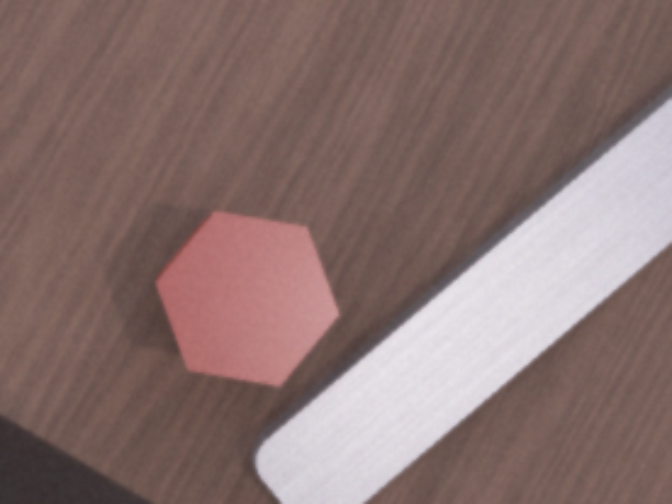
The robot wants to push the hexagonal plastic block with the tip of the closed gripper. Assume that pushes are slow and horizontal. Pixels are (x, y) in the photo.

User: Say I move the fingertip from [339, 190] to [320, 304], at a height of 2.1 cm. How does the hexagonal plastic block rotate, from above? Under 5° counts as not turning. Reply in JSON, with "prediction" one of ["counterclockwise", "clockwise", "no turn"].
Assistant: {"prediction": "clockwise"}

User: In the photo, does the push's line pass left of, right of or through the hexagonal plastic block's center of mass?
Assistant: Right of it

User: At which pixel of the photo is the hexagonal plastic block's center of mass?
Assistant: [240, 294]

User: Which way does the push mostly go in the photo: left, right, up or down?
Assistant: down
